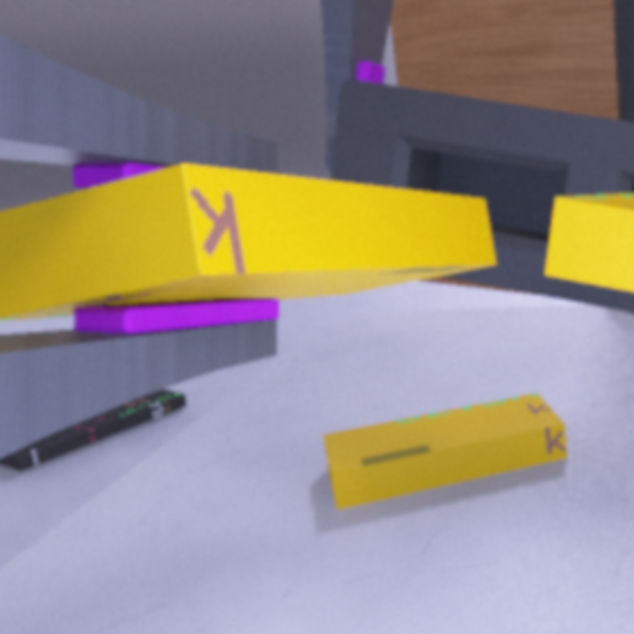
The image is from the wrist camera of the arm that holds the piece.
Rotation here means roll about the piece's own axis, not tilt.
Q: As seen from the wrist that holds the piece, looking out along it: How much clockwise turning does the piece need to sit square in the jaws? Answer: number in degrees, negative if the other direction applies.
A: 11
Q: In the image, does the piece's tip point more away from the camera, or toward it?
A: away
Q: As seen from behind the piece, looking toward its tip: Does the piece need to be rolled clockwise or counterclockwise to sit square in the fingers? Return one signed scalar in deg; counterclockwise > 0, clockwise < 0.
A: -11
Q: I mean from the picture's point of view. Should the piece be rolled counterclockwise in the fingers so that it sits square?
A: no
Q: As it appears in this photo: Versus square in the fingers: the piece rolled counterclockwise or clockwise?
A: counterclockwise
